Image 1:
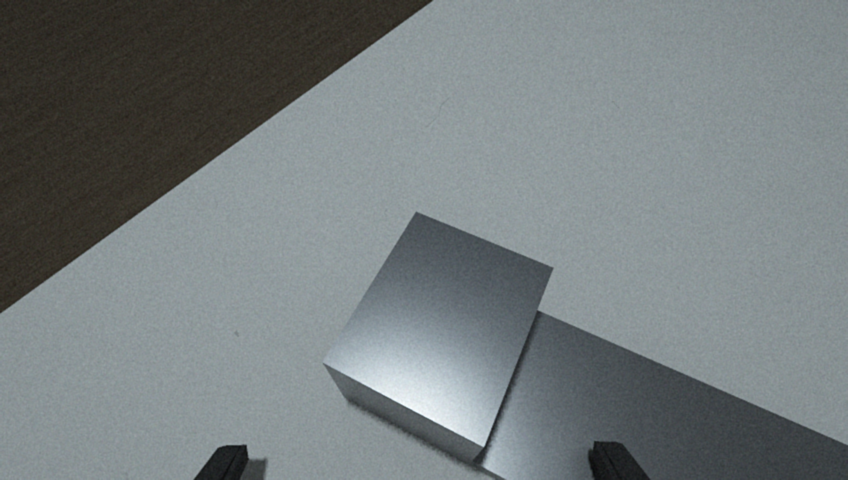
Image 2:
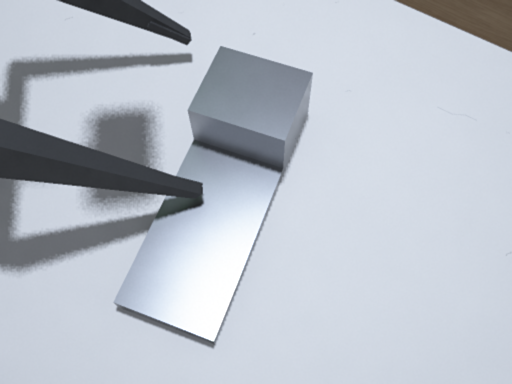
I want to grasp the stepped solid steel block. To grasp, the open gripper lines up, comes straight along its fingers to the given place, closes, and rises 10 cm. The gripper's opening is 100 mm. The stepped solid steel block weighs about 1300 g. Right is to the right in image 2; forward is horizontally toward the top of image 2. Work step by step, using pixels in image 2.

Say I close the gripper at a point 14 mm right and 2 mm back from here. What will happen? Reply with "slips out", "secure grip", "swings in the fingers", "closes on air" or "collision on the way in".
Open fingertips: (211, 45) and (225, 188)
Their height above the table: 18 mm
Way in: clear.
The fingers overlap it by 22 mm from their tips.
They meet a corner or a slope.
That's too steep for friction to hold.
Answer: slips out
